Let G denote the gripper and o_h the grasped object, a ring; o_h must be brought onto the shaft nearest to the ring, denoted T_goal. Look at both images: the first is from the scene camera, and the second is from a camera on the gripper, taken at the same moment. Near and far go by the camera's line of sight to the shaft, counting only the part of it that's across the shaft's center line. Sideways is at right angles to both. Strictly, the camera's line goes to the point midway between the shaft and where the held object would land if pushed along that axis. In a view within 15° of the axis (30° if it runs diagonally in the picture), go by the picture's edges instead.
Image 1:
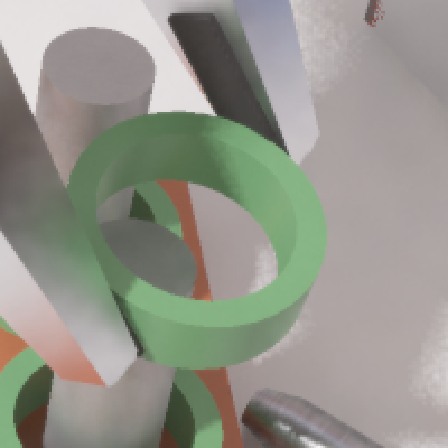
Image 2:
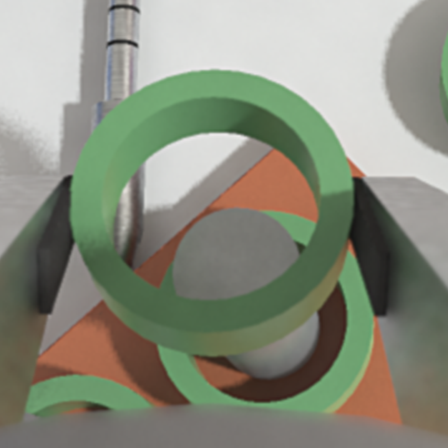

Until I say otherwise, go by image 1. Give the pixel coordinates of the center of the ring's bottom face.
(180, 260)
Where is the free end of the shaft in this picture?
(134, 263)
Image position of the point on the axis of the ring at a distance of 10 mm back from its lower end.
(194, 220)
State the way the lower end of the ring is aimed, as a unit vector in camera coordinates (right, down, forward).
[-0.10, 0.61, 0.79]
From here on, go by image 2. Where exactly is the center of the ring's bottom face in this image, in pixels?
(215, 225)
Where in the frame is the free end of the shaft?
(236, 270)
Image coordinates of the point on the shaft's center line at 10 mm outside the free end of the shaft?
(227, 254)
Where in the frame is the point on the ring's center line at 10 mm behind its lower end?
(211, 198)
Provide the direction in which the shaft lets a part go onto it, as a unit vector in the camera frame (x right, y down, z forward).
[0.14, 0.30, 0.94]
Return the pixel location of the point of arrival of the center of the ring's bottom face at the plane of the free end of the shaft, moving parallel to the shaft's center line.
(218, 230)
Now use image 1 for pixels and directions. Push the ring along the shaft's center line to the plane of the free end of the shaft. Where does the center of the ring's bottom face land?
(177, 272)
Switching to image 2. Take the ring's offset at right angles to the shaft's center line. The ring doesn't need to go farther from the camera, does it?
No, it doesn't.
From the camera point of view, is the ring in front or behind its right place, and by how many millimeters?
Behind, 6.3 mm
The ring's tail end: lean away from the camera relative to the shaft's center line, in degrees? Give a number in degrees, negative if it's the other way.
4
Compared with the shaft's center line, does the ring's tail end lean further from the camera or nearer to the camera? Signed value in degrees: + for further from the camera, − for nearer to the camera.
4
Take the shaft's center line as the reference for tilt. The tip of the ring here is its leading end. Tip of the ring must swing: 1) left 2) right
2
